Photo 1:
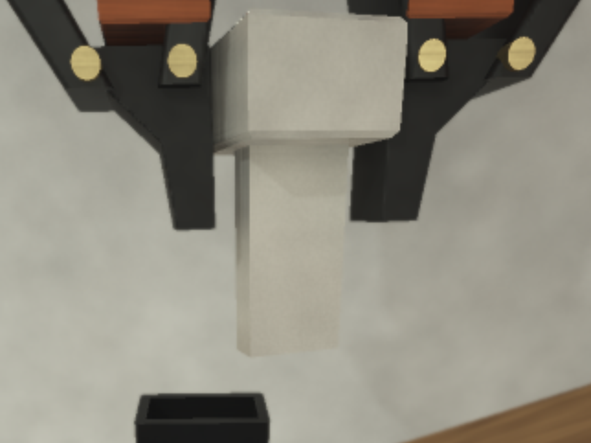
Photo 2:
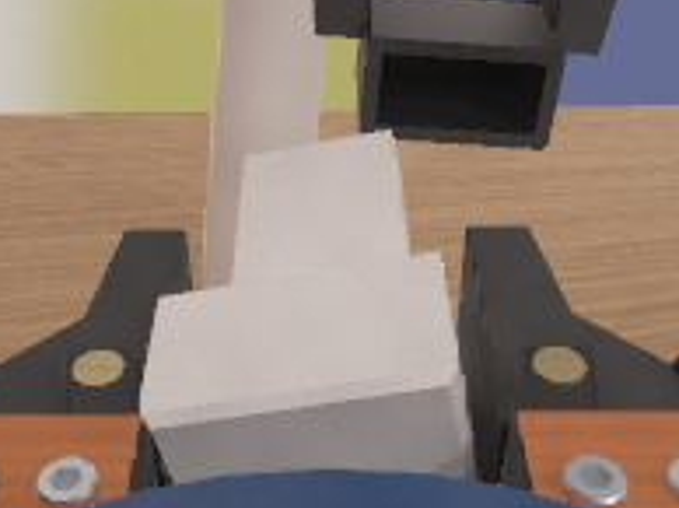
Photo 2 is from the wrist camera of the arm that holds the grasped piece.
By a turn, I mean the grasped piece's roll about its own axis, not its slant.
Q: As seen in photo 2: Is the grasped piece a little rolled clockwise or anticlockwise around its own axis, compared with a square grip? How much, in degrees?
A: 11.2° anticlockwise
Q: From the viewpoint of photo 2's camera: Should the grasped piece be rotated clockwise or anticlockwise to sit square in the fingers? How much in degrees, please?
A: 11.2° clockwise
